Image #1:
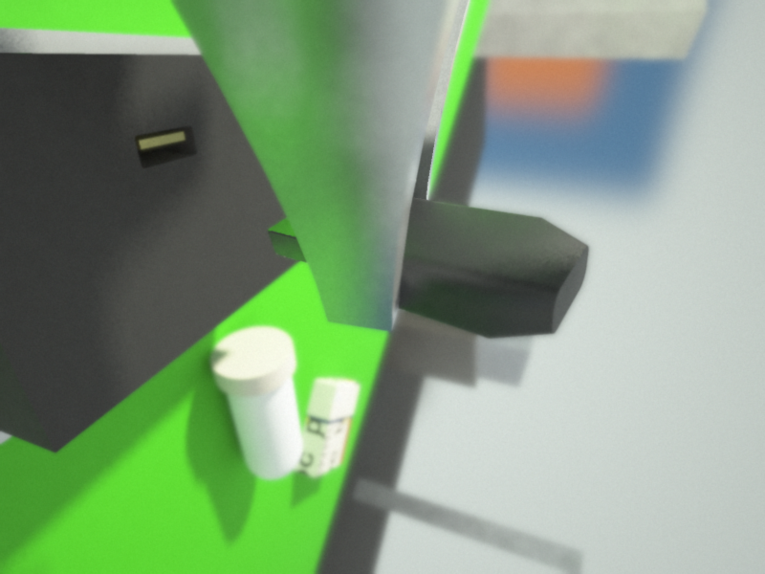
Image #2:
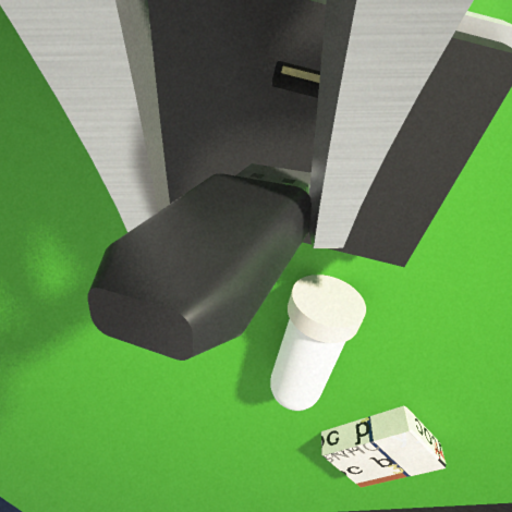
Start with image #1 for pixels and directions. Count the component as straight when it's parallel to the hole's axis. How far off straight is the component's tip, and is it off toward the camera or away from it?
18°, away from the camera
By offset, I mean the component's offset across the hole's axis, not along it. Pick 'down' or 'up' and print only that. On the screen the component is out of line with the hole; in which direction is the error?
down
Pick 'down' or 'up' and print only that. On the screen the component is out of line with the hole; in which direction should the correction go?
up
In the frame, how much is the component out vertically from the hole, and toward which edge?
10.1 mm, toward the bottom edge
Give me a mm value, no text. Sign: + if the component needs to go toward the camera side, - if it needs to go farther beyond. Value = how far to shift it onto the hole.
2.8
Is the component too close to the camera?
No.
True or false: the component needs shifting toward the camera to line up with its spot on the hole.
True
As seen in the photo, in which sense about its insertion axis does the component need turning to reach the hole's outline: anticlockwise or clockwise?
clockwise
